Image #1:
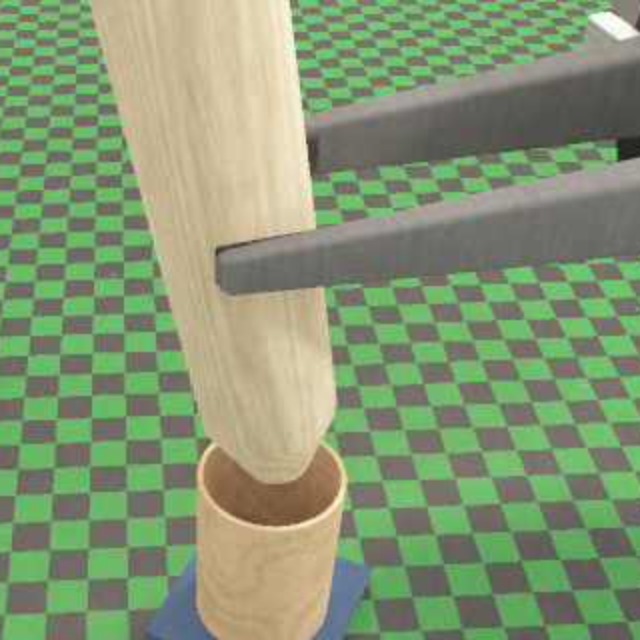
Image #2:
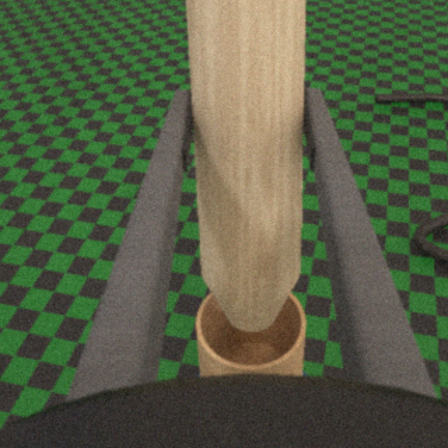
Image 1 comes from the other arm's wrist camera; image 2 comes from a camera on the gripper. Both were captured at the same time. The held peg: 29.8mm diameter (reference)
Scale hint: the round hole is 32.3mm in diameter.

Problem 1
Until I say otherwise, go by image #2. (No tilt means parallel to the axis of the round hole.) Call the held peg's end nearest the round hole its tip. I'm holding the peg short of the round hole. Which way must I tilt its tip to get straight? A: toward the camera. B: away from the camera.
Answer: B
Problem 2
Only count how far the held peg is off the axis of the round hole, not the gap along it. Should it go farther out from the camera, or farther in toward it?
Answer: Farther out from the camera, 1.5 mm.
